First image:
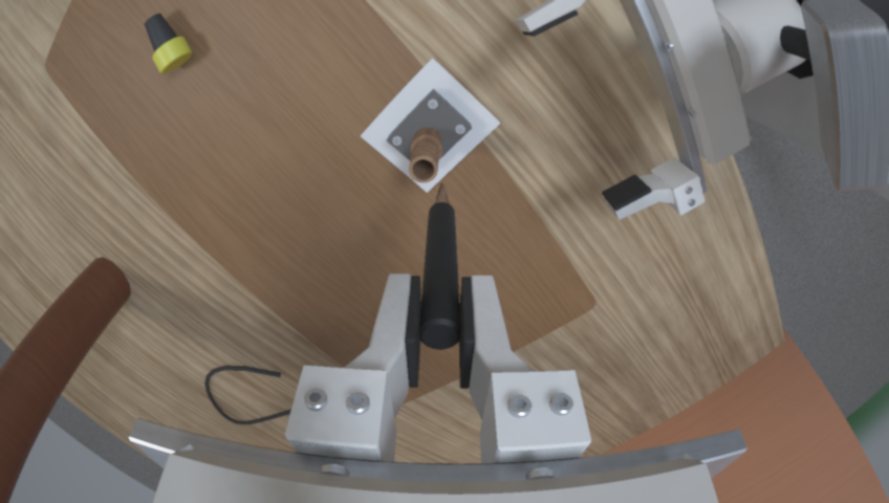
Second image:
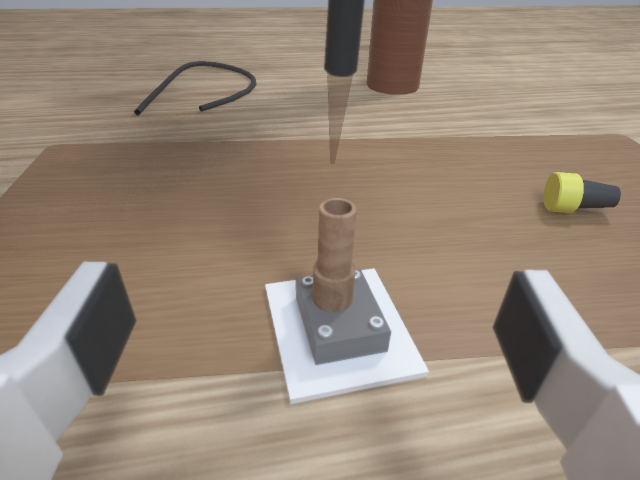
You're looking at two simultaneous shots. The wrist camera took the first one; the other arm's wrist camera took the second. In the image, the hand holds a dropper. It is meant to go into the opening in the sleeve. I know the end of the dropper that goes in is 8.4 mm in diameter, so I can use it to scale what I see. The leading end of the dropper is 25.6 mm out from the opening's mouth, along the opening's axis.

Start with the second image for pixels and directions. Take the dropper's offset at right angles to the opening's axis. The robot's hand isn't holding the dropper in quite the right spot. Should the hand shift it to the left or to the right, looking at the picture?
It should shift it to the right.
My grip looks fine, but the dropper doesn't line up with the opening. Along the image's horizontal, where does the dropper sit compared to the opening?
To the left of it.
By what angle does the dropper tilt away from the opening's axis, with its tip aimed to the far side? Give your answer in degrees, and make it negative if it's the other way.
+1
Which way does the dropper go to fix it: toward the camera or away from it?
Away from the camera, 10.2 mm.
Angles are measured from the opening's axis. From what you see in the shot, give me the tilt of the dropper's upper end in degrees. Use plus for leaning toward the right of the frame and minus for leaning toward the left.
2°
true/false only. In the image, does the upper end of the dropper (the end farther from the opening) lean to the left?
false
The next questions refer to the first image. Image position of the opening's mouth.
[423, 169]
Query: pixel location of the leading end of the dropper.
[442, 184]
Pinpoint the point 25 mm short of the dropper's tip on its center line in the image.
[441, 205]
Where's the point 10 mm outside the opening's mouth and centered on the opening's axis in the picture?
[422, 176]
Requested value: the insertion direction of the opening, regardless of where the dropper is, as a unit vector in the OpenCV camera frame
[0.00, -0.54, 0.84]
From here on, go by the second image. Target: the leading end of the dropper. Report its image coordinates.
[332, 162]
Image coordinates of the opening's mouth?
[337, 207]
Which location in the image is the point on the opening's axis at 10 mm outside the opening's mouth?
[339, 186]
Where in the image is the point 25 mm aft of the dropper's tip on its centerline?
[338, 95]
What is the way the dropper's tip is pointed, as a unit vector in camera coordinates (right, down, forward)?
[-0.06, 0.78, 0.62]
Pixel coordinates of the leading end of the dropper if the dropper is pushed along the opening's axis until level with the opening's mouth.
[329, 220]
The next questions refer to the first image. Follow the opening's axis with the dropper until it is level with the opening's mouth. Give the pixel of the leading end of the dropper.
[442, 165]
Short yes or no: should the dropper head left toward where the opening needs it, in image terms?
Yes
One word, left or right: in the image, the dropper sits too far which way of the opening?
right
